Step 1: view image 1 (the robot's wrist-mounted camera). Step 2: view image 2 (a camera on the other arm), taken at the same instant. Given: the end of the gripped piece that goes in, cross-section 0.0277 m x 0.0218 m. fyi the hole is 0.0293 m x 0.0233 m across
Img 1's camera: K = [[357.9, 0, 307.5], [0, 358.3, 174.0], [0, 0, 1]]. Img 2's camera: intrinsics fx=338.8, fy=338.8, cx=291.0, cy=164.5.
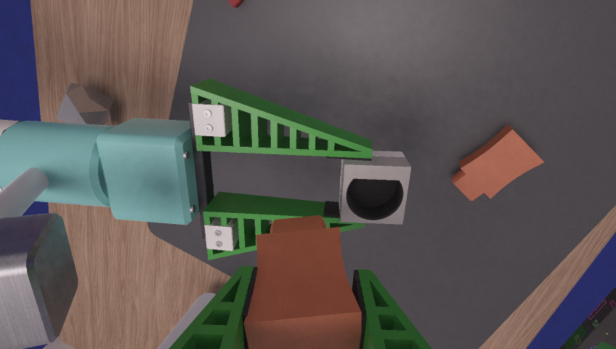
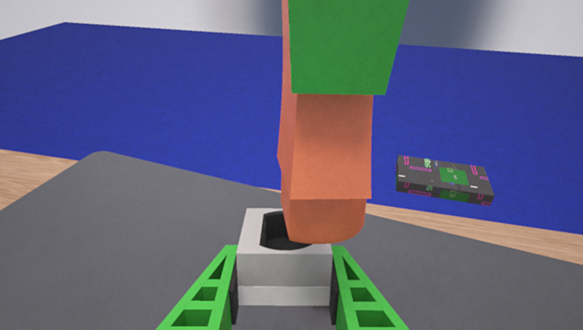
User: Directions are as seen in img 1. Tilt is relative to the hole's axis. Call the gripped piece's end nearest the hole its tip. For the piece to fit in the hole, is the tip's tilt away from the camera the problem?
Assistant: No

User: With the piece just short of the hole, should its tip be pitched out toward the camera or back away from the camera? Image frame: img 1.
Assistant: Back away from the camera

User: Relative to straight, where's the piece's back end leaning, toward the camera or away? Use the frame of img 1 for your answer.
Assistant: It's leaning away from the camera.

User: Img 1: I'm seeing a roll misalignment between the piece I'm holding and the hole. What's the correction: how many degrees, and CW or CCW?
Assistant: 6° CW

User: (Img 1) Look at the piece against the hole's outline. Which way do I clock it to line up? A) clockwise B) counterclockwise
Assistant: A

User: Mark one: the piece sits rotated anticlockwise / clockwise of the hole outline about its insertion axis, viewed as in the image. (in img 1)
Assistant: anticlockwise

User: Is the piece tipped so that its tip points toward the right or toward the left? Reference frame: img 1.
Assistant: Its tip points toward the left.

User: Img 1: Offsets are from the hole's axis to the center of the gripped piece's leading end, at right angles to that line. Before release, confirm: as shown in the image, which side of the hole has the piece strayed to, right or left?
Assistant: Left

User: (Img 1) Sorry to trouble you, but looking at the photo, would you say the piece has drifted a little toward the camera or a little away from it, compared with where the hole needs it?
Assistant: away

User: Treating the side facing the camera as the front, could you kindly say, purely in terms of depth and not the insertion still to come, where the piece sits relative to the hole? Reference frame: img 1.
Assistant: Behind it

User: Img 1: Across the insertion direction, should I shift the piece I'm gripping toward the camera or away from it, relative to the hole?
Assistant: I should shift it toward the camera.
